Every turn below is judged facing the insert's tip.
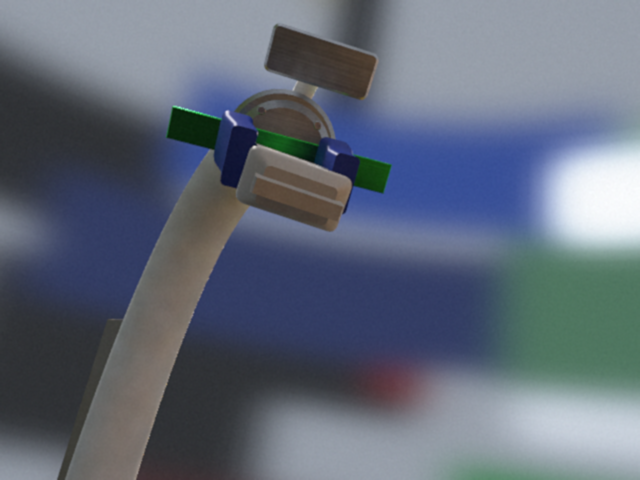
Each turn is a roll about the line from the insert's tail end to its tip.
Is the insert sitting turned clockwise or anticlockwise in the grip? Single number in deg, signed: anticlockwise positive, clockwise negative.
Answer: -4.7
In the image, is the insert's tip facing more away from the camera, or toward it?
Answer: Toward
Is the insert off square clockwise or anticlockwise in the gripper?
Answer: Clockwise
